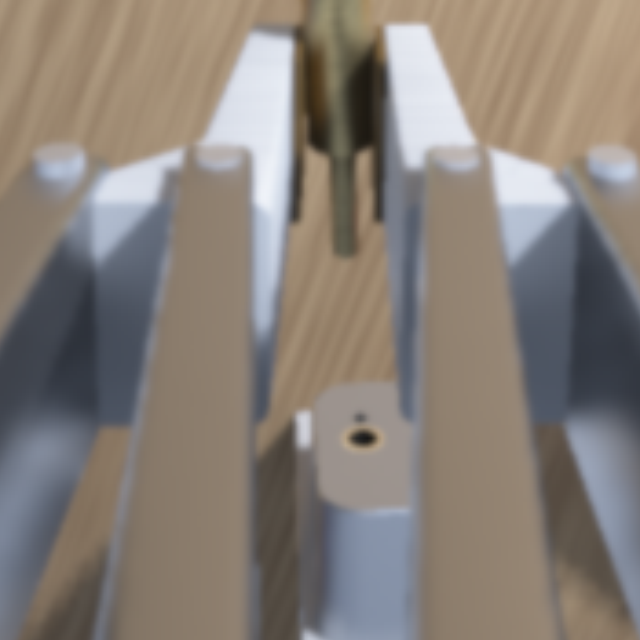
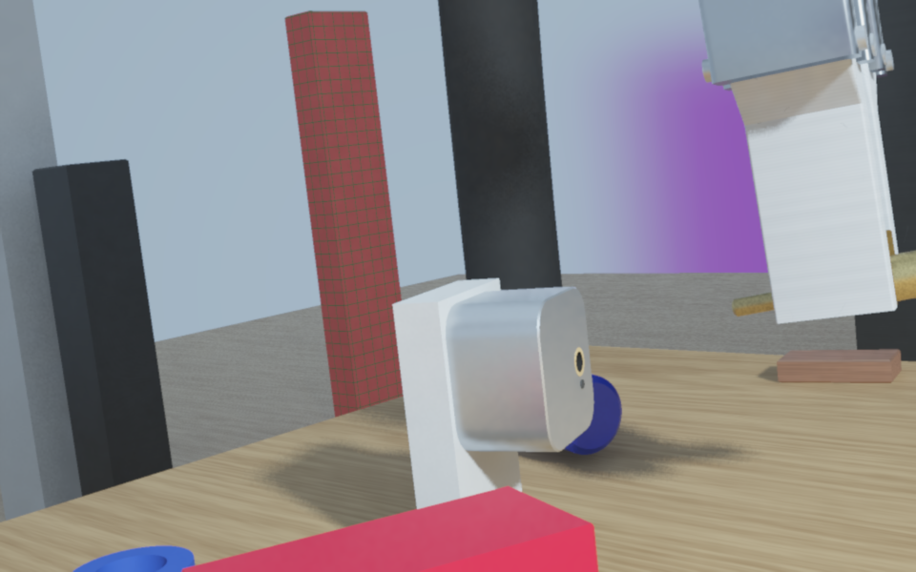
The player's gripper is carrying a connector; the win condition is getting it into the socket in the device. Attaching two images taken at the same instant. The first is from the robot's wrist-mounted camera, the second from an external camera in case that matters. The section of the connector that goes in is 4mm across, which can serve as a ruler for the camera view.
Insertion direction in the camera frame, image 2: [-0.90, 0.05, 0.42]
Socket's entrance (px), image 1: [363, 438]
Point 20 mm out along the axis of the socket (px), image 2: [665, 359]
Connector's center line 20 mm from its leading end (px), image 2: [827, 290]
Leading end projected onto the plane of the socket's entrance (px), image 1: [343, 481]
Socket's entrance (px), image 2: [579, 361]
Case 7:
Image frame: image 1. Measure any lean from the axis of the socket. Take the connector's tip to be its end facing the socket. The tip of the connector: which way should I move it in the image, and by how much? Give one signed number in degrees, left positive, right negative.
3°
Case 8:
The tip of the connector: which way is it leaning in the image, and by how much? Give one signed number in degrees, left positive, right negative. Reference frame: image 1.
-3°
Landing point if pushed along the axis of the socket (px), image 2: [580, 314]
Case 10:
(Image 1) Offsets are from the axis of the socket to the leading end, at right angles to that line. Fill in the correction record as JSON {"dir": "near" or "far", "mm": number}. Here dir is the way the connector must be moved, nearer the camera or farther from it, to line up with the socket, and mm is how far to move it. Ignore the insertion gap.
{"dir": "far", "mm": 10.5}
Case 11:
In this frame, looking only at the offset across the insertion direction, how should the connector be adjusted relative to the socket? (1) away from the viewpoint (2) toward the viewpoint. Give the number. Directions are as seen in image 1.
1
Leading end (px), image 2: [733, 308]
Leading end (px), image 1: [346, 253]
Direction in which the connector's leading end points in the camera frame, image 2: [-0.90, 0.19, 0.39]
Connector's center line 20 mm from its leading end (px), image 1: [340, 127]
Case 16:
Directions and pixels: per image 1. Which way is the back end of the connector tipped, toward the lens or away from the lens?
Toward the lens
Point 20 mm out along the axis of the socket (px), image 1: [364, 317]
